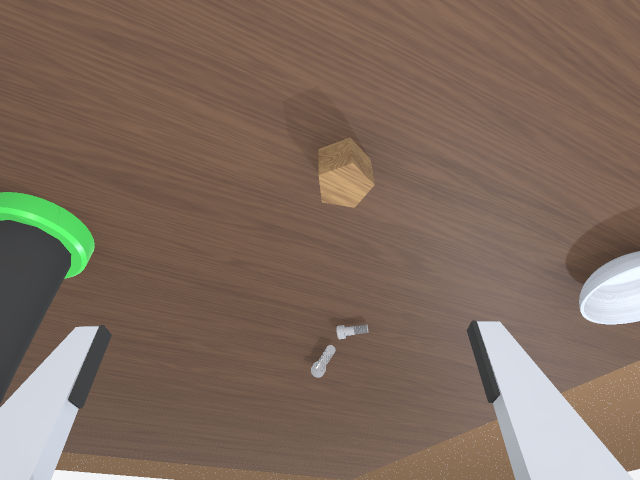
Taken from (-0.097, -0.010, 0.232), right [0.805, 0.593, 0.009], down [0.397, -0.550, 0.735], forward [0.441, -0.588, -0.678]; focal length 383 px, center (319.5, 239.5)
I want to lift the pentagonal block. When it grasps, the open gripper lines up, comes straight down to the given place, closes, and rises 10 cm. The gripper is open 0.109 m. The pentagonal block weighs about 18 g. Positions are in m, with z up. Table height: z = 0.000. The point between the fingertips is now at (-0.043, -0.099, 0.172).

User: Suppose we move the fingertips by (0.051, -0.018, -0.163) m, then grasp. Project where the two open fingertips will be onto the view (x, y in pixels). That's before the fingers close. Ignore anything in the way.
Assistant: (269, 147) and (429, 145)

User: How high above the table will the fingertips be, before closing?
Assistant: 0.009 m

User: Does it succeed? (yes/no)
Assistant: no
